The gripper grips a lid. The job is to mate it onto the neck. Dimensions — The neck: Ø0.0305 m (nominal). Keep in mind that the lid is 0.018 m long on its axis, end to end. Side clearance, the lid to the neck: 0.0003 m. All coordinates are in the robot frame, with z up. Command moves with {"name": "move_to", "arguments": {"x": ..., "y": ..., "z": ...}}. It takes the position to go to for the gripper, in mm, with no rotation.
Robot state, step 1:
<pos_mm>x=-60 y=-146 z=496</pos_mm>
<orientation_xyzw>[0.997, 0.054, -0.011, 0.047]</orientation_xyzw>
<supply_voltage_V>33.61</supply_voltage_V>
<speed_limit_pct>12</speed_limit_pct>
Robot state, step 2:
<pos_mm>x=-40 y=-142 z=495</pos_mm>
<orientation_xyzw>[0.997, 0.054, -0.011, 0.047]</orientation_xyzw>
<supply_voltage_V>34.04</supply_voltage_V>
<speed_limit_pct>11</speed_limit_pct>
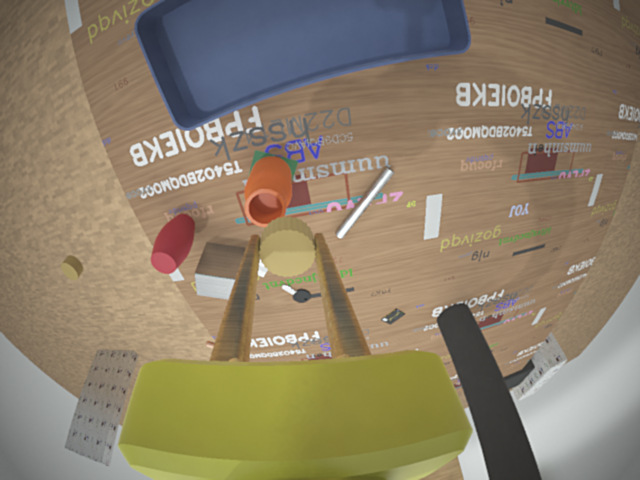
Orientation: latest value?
[0.997, 0.054, -0.011, 0.047]
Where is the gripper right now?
x=-40 y=-142 z=495
